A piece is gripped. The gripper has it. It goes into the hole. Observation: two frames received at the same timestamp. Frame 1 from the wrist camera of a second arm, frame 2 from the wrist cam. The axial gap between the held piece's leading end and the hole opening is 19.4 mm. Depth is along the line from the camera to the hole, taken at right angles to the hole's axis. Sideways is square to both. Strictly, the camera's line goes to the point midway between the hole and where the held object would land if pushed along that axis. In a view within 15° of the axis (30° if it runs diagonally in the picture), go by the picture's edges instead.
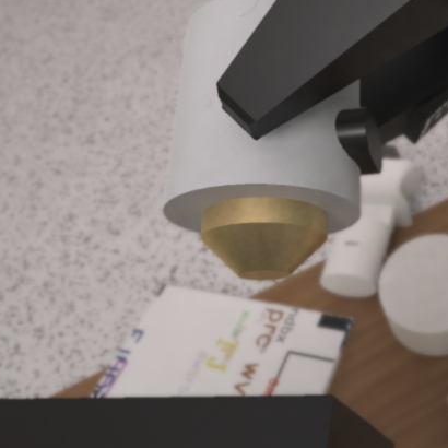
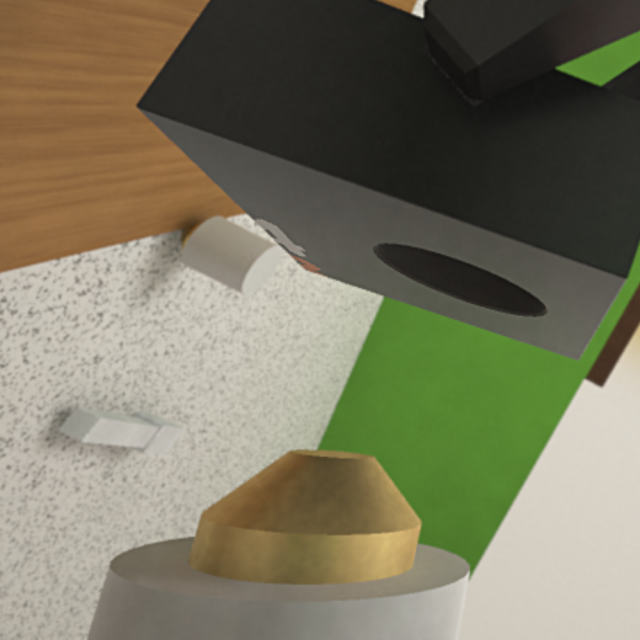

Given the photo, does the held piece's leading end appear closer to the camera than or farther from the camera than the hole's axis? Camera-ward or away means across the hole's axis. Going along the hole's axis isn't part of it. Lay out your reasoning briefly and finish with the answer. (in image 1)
Image 1: tip at (264, 275), hole at (176, 421)
Image 2: tip at (332, 454), hole at (462, 282)
Let g be the gap along the axis, d the offset away from image 1's camera, and s the offset to the right in image 1
s ≈ 6.1 mm
In image 1 it looks 19.2 mm out along the axis: 0.99 g - 0.12 d = 19.2
In image 2 it looks -4.3 mm across the axis (right is positive): -0.82 d - 0.57 s = -4.3
Solving: g = 19.5 mm, d = 1.0 mm
Answer: Farther
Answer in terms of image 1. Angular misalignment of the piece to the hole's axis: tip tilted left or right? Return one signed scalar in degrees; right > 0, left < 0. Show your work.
Tip at (264, 275)
20 mm back along its center line: (271, 148)
If it were straight, that would be at (289, 159)
The difference has a component of 20.7 px left
At about 6.66 px/mm, that's 20.7 / 6.66 = 3.1 mm
Its tail end leans asin(3.1 / 20) = 9° that way, so its tip points right
Answer: 9
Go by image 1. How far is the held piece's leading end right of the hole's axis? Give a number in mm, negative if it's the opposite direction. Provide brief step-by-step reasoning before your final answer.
Tip at (264, 275), hole at (176, 421)
Gap along the axis ≈ 19.4 mm
Pushed straight in, it lands at (232, 425)
Its miss has a component of 55.6 px right
Scale that way ≈ 9.08 px/mm
Offset = 55.6 / 9.08 = 6.1 mm
Answer: 6.1
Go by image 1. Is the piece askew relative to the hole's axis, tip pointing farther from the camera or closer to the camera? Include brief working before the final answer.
Tip at (264, 275)
20 mm back along its center line: (271, 148)
If it were straight, that would be at (289, 159)
The difference has a component of 9.5 px closer to the camera
At about 3.39 px/mm, that's 9.5 / 3.39 = 2.8 mm
Its tail end leans asin(2.8 / 20) = 8° that way, so its tip points farther from the camera
Answer: Farther
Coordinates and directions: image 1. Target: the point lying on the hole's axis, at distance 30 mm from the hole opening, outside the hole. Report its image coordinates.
(236, 199)
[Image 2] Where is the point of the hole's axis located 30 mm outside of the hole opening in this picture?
(330, 583)
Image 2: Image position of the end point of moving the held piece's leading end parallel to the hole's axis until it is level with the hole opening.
(423, 258)
